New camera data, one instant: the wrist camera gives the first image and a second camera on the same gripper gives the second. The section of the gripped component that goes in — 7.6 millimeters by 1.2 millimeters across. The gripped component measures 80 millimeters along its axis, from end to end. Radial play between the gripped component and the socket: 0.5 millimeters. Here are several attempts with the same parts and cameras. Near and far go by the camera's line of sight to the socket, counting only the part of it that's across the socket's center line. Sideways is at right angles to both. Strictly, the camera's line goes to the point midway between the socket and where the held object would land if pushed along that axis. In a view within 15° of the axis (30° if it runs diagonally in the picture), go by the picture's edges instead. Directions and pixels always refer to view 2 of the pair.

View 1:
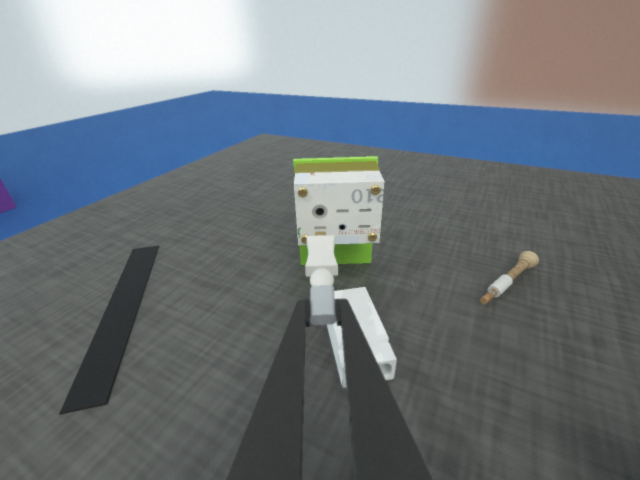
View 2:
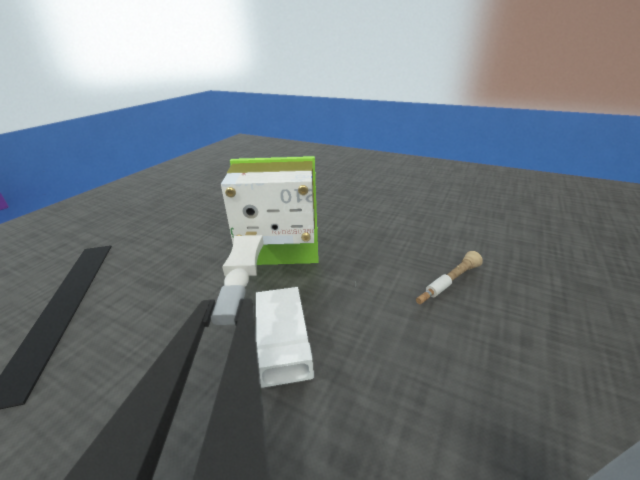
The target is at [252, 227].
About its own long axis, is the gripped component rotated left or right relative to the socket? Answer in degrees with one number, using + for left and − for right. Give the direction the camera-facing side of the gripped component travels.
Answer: 0

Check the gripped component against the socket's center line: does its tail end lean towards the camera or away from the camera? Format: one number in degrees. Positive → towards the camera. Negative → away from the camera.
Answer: 0

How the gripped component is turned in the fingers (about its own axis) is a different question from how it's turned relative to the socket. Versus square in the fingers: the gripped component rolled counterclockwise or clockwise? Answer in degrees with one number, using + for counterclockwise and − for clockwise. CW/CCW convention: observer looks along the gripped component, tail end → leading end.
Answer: 0

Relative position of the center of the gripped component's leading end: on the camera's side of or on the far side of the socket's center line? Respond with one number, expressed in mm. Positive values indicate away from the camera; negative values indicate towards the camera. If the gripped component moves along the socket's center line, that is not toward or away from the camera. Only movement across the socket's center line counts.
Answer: 0.0

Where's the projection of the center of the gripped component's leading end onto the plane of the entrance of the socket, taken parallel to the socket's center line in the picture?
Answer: [252, 227]

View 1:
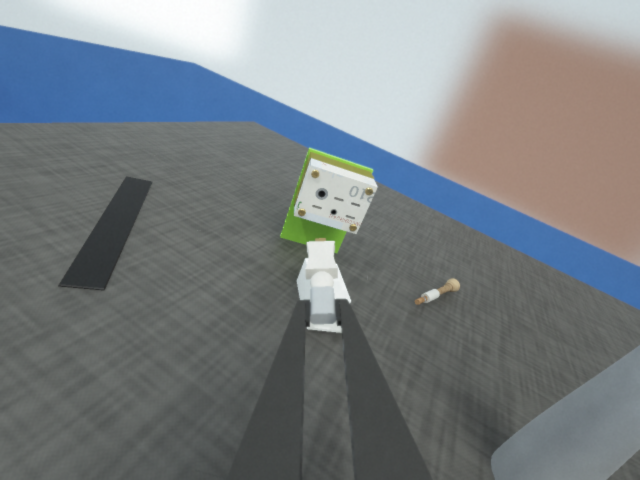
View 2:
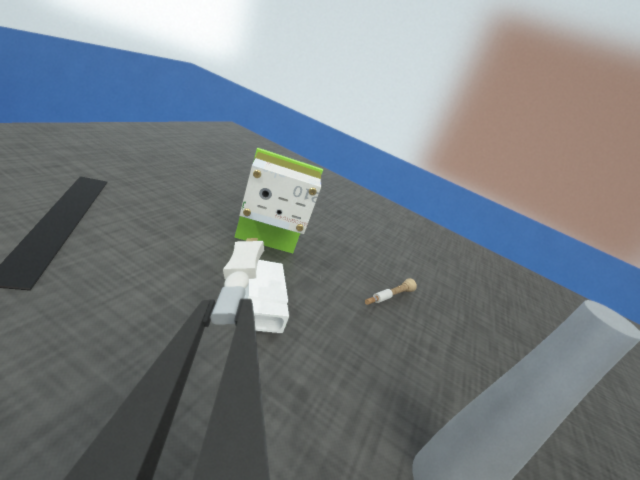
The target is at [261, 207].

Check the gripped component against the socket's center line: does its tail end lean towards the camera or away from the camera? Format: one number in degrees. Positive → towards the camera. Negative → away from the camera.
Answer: 1

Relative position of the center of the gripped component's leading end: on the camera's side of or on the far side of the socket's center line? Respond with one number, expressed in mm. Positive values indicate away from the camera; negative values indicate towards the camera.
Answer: -3.6

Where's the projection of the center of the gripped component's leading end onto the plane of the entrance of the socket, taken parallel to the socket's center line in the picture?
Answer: [262, 203]

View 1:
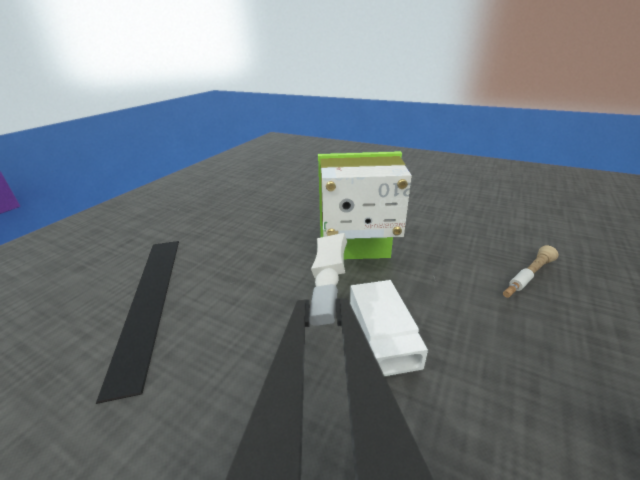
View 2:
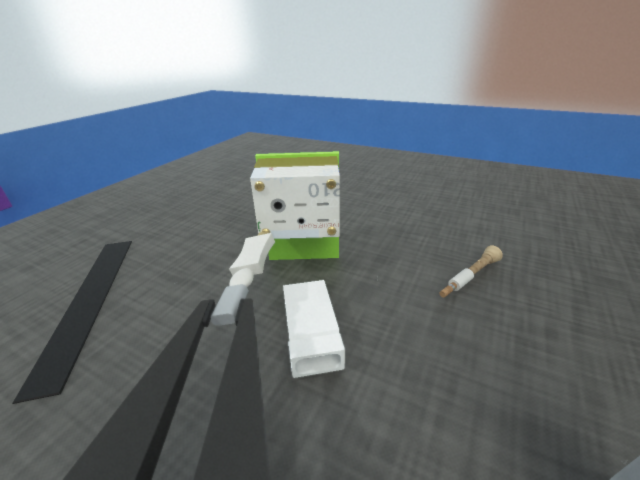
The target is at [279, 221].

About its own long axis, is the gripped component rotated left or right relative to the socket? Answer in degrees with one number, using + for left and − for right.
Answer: 15

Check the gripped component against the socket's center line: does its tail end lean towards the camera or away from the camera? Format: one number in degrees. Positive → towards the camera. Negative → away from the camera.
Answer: -2

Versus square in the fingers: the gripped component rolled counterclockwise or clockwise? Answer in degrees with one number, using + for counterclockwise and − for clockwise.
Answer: 15

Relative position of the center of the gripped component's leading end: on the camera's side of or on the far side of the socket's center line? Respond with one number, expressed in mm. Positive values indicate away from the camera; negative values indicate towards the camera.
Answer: 4.3

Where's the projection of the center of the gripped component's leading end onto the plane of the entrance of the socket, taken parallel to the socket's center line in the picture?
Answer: [266, 224]

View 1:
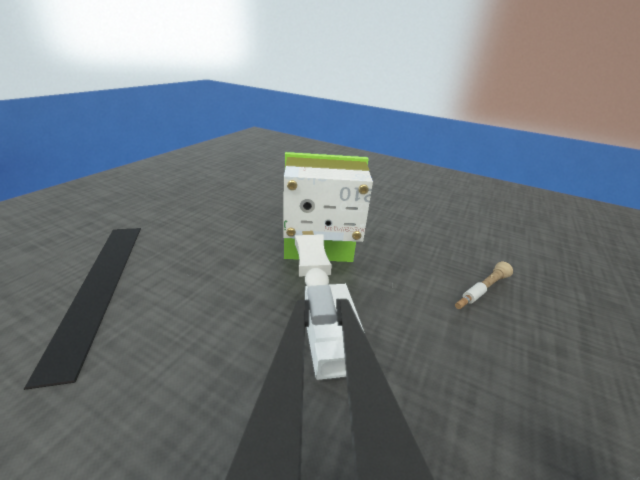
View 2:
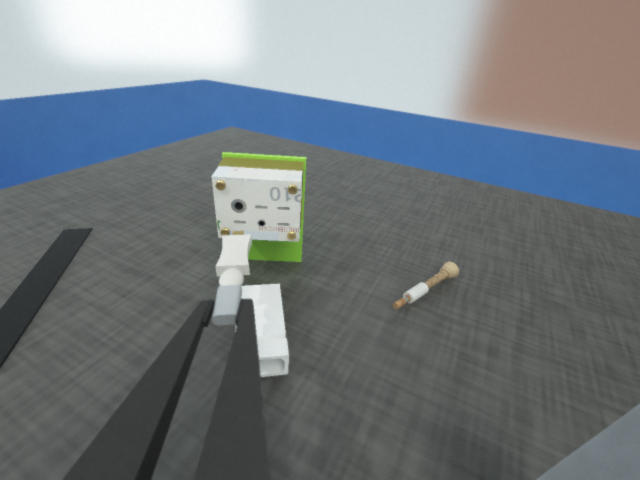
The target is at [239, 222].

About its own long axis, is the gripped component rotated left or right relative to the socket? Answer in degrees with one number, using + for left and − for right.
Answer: 2

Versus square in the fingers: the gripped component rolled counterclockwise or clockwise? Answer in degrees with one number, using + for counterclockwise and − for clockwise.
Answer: -4

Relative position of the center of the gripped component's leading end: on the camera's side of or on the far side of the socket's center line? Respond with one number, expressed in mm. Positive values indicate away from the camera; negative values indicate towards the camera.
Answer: 0.7

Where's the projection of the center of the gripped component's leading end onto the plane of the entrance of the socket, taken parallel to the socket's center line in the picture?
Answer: [241, 223]

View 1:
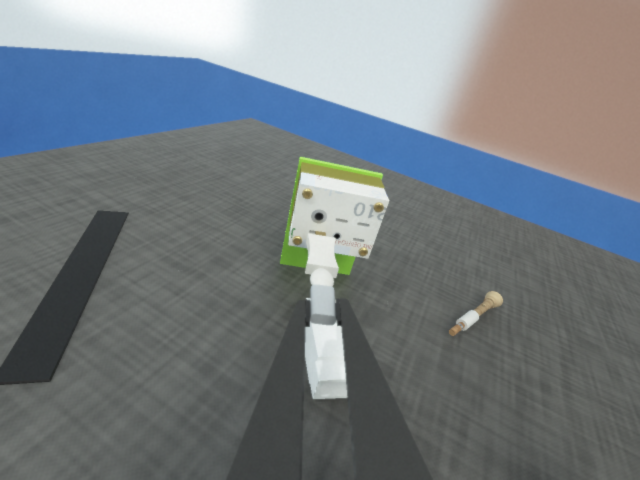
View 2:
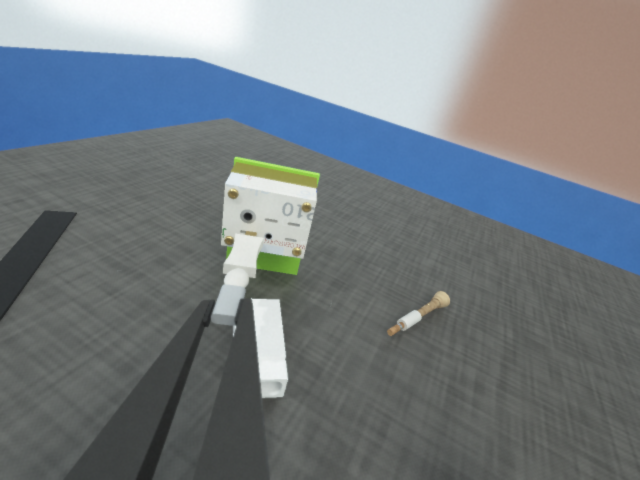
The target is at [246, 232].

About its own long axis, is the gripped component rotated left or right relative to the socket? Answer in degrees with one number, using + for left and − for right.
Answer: 1

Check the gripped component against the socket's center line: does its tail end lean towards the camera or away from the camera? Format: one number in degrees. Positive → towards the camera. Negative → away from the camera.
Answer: 0

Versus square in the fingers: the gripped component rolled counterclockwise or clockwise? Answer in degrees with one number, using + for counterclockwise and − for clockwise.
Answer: -13

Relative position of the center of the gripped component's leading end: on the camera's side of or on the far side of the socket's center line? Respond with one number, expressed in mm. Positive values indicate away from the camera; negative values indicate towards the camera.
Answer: -1.5

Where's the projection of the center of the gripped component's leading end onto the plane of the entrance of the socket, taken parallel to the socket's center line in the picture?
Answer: [251, 232]

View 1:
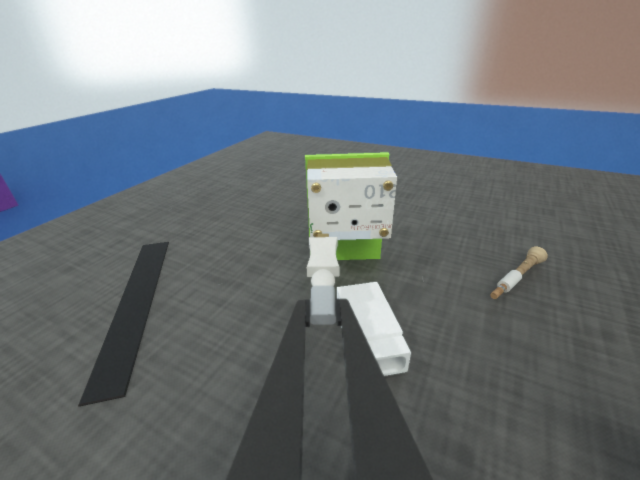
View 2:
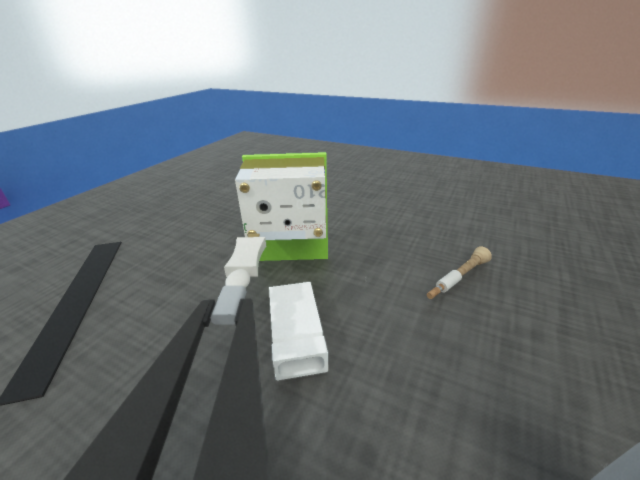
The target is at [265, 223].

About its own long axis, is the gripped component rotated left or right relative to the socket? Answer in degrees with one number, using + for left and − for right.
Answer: 0

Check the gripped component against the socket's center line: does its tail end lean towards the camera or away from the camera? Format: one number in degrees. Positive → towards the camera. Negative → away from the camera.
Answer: 1

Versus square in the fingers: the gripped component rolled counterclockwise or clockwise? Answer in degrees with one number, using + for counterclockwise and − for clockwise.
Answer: 0

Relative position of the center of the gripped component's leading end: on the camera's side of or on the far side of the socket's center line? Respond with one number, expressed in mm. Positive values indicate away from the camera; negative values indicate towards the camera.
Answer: 5.1

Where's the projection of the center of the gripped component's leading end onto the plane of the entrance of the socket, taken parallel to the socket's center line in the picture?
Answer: [256, 227]
